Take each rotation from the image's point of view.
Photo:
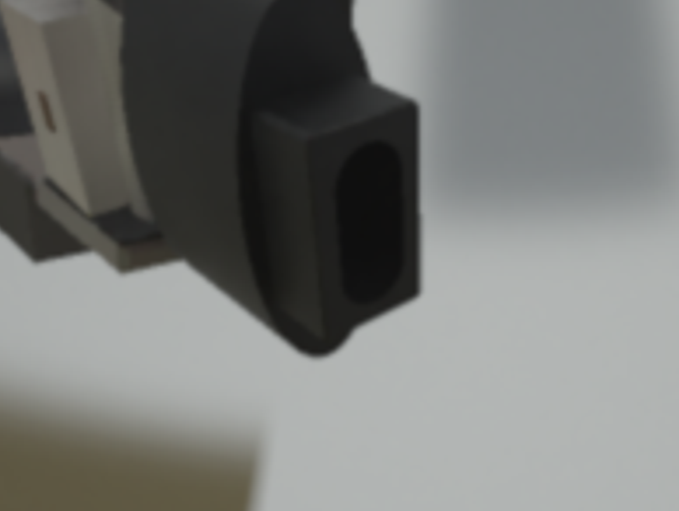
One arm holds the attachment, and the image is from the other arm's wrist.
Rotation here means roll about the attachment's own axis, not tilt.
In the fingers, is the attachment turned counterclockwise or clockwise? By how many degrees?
counterclockwise, 9.9°

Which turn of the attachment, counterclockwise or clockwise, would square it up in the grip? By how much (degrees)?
clockwise, 9.9°
